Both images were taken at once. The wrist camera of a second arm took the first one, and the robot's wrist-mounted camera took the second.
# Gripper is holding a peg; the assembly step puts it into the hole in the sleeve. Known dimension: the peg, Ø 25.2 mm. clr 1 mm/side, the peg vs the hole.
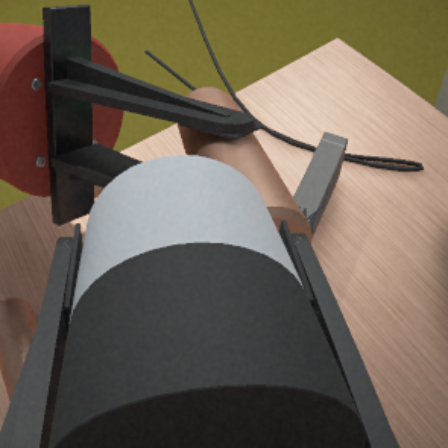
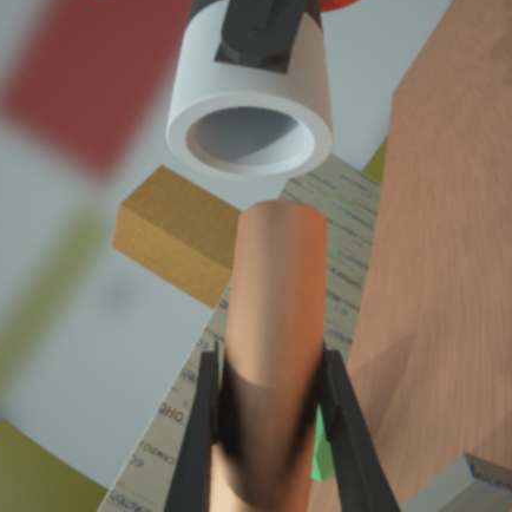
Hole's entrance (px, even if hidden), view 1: [178, 237]
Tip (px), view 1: [267, 252]
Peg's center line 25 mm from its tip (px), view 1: [244, 201]
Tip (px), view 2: [283, 216]
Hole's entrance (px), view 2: [249, 145]
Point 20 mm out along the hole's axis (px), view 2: [246, 223]
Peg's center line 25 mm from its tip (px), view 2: [277, 302]
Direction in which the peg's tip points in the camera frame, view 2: [0.10, -0.91, 0.40]
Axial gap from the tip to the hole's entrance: 0.9 cm
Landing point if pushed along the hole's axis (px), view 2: [283, 189]
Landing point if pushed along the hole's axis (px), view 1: [275, 272]
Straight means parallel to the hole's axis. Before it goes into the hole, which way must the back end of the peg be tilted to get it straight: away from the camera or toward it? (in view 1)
The back end must be tilted 4° away from the camera.
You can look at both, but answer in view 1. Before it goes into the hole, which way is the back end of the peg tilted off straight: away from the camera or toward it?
The back end is tilted 4° toward the camera.
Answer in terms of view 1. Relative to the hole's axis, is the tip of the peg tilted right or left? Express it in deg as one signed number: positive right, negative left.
2
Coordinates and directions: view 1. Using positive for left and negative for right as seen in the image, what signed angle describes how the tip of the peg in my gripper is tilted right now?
-2°
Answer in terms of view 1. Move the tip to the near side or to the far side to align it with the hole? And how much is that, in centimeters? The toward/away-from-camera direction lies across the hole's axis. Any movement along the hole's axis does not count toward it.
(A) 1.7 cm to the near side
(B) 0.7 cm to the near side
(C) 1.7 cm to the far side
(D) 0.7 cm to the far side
A
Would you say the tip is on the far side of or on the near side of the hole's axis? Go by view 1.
Far side
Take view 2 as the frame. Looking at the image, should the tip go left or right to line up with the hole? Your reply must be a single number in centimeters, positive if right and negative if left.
-0.9
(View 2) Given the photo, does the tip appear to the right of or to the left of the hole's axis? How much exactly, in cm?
0.9 cm right
